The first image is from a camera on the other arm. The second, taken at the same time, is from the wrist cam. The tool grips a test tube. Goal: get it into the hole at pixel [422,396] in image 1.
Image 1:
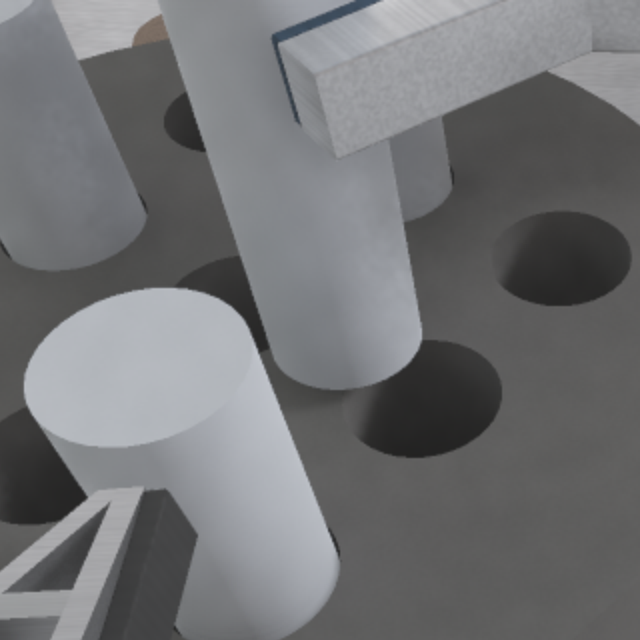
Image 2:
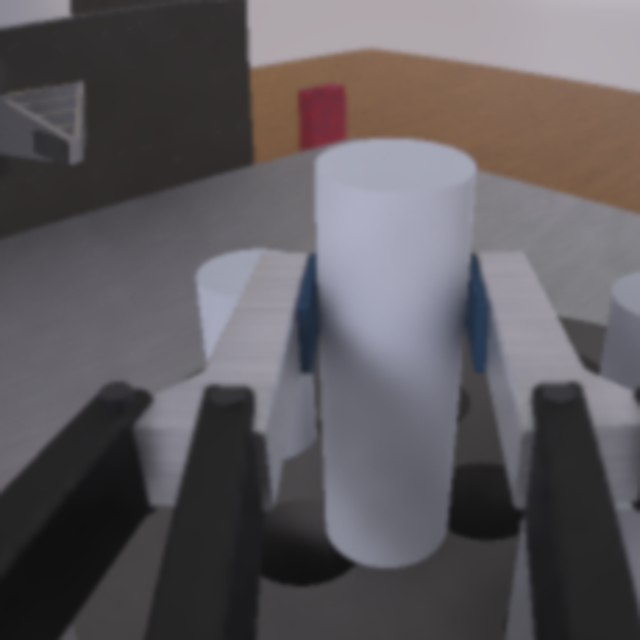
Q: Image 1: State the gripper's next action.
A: Swing the test tube's tail end 2° closer to the camera, pivoting on its tip. Move the test tube 10.5 mm right and 16.2 mm closer to the camera. Then guide it straight in.
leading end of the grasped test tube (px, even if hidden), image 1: (348, 341)
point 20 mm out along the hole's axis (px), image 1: (404, 315)
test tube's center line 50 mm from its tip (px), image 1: (286, 92)
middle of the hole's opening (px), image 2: (303, 540)
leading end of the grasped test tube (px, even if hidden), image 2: (386, 525)
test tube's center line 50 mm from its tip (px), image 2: (391, 346)
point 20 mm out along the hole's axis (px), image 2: (296, 475)
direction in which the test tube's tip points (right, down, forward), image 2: [-0.02, 0.91, 0.41]
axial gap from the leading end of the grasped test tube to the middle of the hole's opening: 1.7 mm
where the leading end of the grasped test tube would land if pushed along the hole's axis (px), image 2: (386, 530)
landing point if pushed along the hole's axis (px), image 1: (350, 347)

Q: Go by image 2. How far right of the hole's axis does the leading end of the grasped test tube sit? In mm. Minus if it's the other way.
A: 19.2

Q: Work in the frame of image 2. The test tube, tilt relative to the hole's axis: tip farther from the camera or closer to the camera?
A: farther
